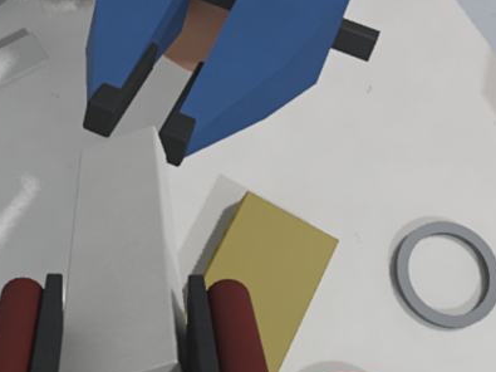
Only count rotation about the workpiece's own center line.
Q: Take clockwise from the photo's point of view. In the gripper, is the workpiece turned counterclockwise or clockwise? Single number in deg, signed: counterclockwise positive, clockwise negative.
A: 20
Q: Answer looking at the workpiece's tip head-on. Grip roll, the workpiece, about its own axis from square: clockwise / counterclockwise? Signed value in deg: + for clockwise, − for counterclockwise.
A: 20
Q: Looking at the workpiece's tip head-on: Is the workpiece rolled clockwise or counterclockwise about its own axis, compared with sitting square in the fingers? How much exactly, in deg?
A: 20 degrees clockwise
